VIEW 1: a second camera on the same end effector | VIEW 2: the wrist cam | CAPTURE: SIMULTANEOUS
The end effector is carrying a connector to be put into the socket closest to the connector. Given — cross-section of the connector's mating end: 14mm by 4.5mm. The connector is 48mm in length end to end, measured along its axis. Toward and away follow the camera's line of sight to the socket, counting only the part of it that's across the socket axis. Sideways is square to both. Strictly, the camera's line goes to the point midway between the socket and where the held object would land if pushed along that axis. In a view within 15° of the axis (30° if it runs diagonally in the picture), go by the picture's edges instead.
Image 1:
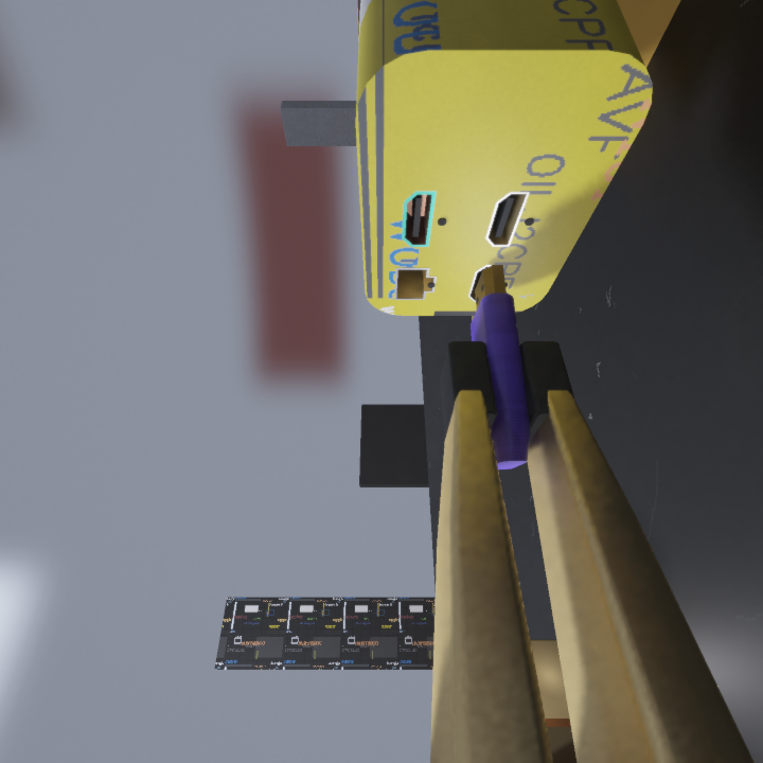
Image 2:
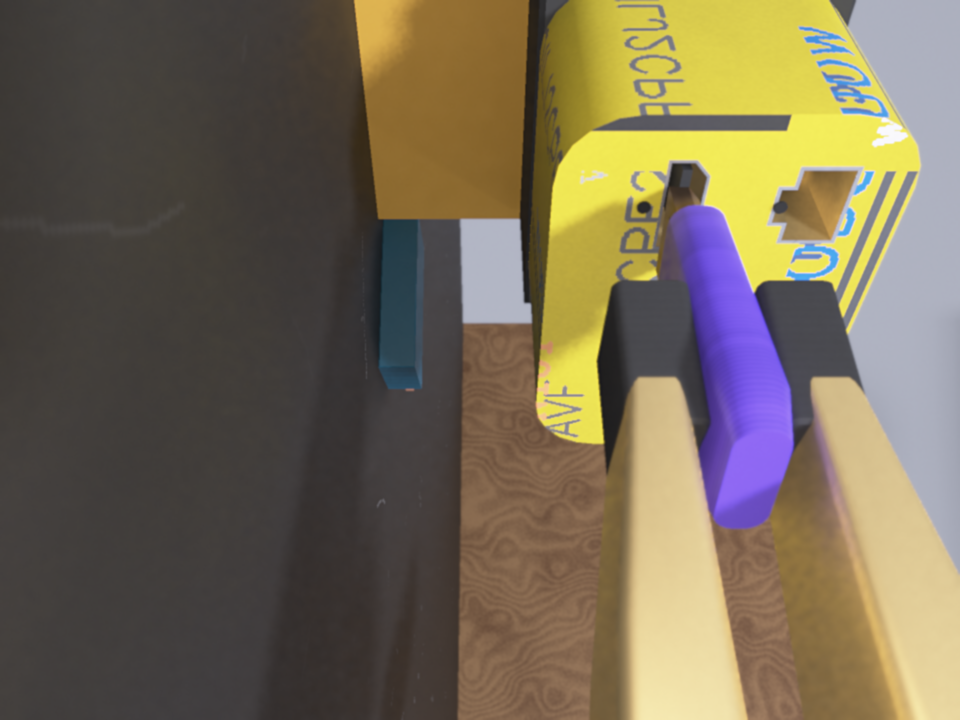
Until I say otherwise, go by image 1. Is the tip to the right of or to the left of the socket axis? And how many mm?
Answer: 1.1 mm right
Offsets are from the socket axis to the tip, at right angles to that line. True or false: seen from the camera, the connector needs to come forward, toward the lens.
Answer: False
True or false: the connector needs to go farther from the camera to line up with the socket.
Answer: True
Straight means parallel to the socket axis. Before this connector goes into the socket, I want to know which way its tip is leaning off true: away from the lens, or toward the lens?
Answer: Toward the lens
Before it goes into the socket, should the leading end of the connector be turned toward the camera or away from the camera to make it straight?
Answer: away
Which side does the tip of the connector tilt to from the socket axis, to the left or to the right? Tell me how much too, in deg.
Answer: 1 degree right
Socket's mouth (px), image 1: (483, 284)
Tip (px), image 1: (487, 279)
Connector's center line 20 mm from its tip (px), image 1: (494, 351)
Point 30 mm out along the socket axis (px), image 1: (495, 386)
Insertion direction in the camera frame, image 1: [0.00, -0.90, 0.43]
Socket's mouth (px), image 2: (681, 206)
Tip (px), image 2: (677, 229)
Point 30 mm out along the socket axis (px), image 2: (721, 364)
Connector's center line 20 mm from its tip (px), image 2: (702, 314)
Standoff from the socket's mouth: 1.0 mm
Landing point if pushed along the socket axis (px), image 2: (676, 224)
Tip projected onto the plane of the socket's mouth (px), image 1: (486, 276)
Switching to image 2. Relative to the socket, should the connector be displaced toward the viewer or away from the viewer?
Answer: Toward the viewer
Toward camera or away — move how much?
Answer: 3.0 mm toward the camera.
